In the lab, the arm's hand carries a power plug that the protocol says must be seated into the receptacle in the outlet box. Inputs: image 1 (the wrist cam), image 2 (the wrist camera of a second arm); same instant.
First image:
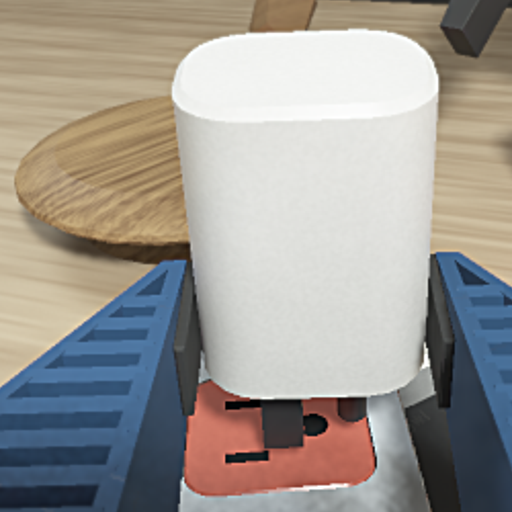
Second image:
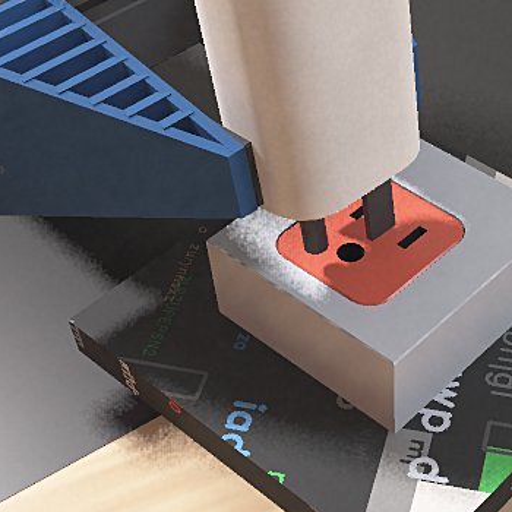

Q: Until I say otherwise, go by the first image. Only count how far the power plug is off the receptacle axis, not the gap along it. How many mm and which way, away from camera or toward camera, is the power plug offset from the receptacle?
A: 2.0 mm toward the camera.

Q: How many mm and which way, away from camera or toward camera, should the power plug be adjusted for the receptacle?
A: 2.0 mm away from the camera.

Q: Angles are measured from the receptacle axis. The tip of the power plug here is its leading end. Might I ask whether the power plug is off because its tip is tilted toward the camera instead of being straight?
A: No

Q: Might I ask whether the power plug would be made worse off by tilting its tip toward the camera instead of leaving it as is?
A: No

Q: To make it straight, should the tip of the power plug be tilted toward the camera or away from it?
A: The tip should be tilted 6° toward the camera.

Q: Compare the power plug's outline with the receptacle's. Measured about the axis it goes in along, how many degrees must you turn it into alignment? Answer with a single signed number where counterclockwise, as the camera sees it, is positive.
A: +4 degrees

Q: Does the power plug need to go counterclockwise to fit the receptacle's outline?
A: Yes

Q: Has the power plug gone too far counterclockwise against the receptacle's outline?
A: No

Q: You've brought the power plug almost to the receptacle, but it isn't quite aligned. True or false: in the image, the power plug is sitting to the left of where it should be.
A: False

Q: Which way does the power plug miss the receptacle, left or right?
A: right

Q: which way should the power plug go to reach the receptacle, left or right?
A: left
